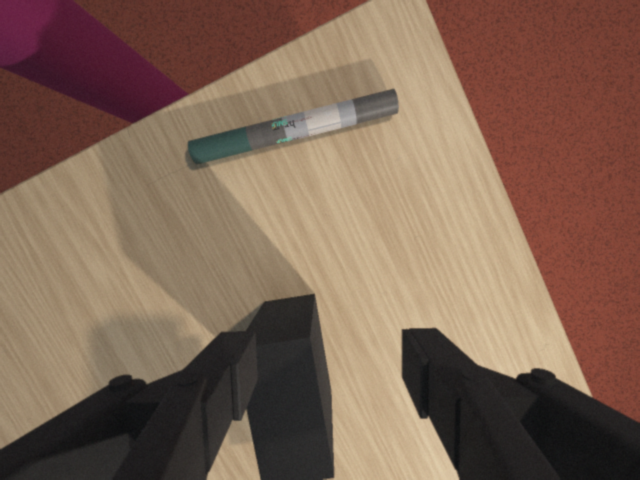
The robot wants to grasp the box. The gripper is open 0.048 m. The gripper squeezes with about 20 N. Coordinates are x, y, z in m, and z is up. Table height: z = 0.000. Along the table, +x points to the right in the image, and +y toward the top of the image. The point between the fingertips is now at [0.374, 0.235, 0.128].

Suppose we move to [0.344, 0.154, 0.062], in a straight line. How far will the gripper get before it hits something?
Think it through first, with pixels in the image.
Path of the gripper's tip: [328, 354] to [274, 435]
Height above the table: 0.128 m to 0.062 m
After 0.086 m, a finger hits the box at [328, 443].
Answer: About 0.086 m

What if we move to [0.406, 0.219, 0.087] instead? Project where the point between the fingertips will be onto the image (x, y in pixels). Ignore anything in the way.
[397, 345]

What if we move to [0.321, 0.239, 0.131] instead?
[165, 344]

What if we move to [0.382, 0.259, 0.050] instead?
[341, 249]
